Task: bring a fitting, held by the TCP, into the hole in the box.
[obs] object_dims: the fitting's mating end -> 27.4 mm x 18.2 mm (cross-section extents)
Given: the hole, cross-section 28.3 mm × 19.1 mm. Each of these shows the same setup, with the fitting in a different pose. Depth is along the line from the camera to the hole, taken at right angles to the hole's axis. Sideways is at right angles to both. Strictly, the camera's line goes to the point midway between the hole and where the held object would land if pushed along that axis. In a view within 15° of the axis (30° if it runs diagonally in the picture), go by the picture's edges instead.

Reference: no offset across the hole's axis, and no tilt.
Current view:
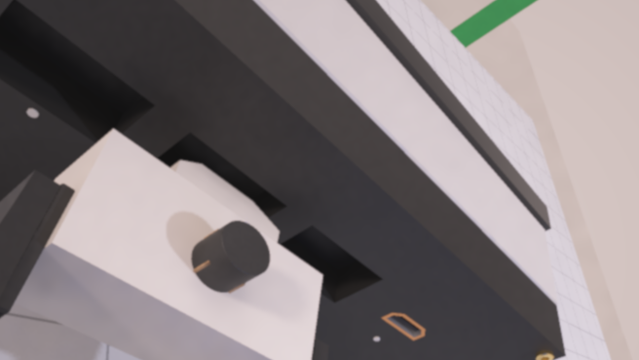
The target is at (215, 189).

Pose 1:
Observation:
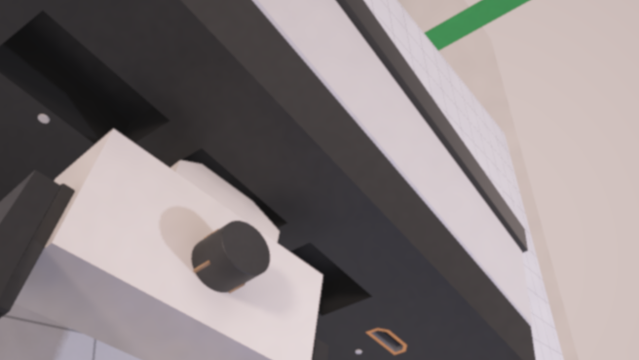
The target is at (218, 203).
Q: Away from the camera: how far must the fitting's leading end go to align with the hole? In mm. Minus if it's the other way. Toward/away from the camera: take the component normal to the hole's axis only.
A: 3
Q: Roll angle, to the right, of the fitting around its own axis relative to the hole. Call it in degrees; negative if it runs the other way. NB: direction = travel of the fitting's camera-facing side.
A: -5.4

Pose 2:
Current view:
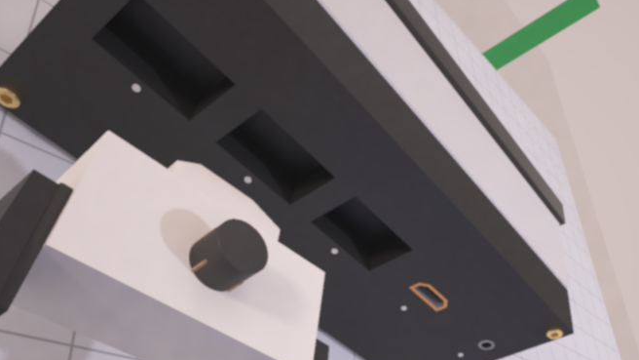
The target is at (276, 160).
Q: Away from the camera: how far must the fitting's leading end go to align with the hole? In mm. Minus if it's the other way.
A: 7
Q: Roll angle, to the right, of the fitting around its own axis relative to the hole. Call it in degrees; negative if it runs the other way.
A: -2.3
